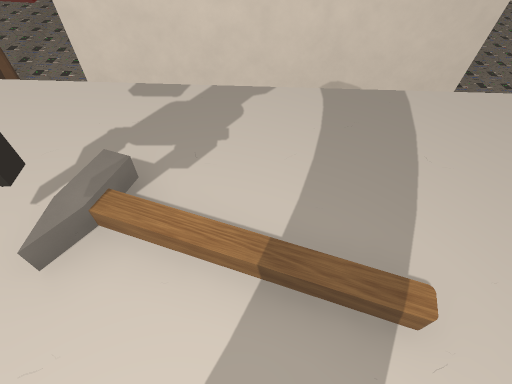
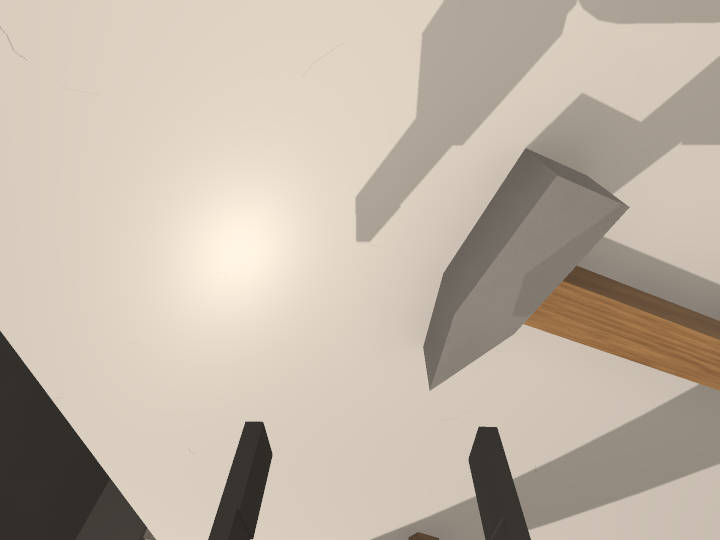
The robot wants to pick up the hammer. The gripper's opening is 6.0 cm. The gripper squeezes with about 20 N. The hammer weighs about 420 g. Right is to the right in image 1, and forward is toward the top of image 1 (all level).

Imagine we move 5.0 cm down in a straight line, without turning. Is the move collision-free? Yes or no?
No
